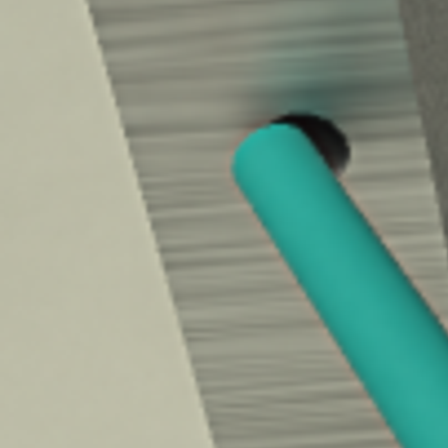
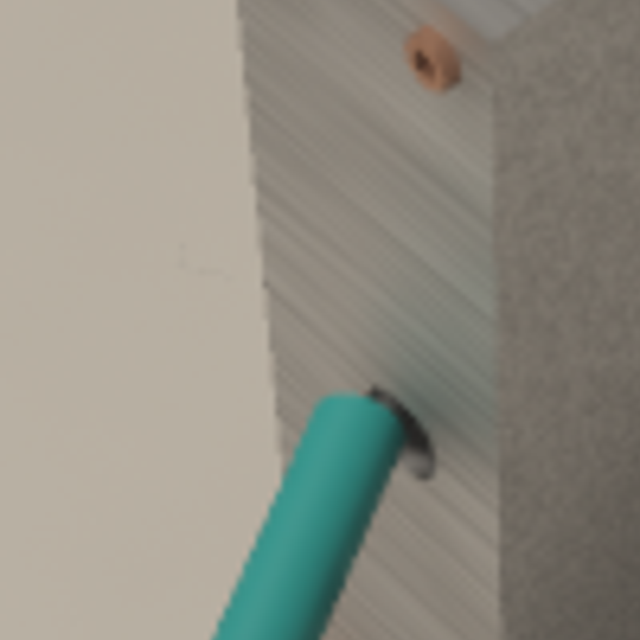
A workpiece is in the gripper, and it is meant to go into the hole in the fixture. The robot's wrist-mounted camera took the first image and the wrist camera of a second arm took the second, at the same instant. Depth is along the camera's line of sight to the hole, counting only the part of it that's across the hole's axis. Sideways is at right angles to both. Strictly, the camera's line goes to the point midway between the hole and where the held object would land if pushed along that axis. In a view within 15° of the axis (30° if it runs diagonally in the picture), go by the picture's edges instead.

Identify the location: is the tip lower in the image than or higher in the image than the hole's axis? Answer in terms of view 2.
Higher
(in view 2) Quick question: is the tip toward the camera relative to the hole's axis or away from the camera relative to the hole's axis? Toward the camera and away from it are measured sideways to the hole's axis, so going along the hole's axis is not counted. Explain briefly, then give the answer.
View 2: tip at (359, 425), hole at (401, 434)
View 1: tip at (272, 161), hole at (305, 150)
Let g be the gap along the axis, d the offset away from view 2's camera, and s the offset downward in view 2
s ≈ -2.5 mm
In view 2 it looks 2.4 mm out along the axis: 0.92 g + 0.39 d = 2.4
In view 1 it looks 2.0 mm out along the axis: 0.59 g + 0.8 d + 0.05 s = 2.0
Solving: g = 2.2 mm, d = 1.1 mm
=> Away
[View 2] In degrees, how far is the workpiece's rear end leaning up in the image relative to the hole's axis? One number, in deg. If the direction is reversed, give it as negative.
-25
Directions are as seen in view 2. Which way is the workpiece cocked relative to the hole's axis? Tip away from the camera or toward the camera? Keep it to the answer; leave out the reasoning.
Away
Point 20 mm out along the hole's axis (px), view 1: (256, 275)
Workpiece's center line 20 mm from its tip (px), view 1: (338, 259)
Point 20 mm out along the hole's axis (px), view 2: (213, 566)
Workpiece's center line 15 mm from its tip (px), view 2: (299, 565)
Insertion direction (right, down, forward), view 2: [0.75, -0.54, 0.38]
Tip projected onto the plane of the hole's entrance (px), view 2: (379, 411)
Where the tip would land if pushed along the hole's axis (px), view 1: (277, 148)
